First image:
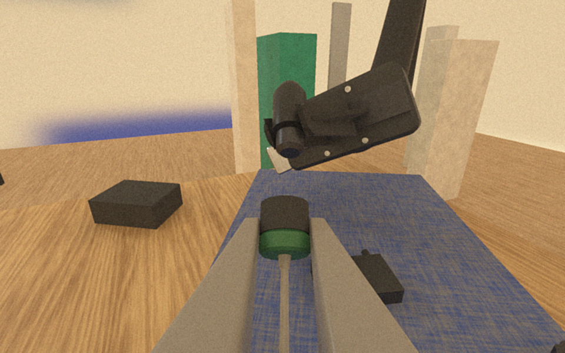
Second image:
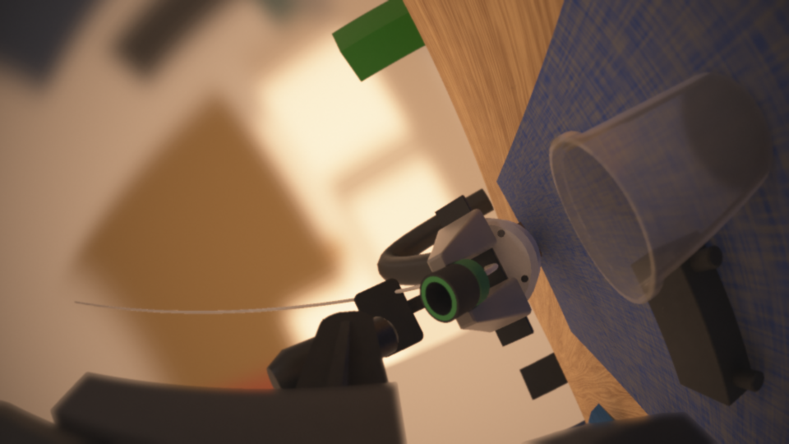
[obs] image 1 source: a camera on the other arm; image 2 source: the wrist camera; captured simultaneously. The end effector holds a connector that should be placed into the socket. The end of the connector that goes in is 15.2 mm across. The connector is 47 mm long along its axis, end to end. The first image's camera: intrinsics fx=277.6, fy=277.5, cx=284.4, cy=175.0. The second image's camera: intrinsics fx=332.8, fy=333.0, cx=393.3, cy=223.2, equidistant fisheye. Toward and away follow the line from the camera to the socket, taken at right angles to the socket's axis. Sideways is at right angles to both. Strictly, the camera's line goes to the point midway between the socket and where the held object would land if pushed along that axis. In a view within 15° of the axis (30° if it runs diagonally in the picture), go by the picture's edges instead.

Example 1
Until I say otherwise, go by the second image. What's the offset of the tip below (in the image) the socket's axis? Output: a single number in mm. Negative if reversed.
2.8
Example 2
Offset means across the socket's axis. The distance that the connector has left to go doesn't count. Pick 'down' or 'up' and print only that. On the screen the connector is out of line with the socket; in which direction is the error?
down
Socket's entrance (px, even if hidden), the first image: (284, 205)
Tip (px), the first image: (290, 153)
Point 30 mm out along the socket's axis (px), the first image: (284, 152)
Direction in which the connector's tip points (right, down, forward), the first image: [0.00, 0.88, -0.48]
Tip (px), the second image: (388, 332)
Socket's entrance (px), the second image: (438, 298)
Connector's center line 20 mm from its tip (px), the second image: (345, 354)
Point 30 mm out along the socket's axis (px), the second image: (385, 326)
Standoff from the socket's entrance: 29.5 mm
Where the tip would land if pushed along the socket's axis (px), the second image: (440, 304)
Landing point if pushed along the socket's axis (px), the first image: (290, 204)
